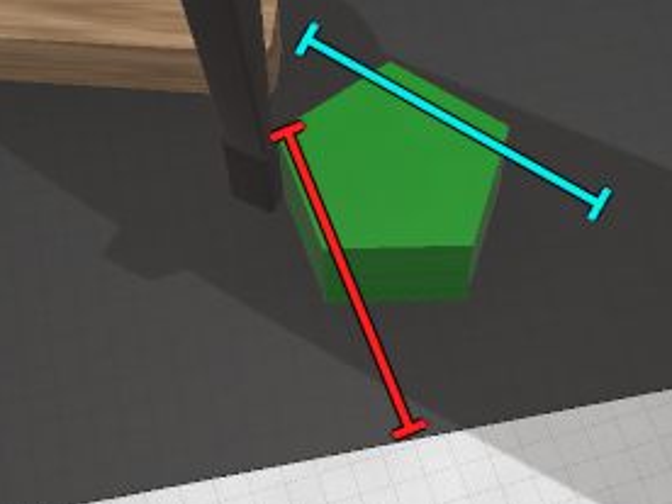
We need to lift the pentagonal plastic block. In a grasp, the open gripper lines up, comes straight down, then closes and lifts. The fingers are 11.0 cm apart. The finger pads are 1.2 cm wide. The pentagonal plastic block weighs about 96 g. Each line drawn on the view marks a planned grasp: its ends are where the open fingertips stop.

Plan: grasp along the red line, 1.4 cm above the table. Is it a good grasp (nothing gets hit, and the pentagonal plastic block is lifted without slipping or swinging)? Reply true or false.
true
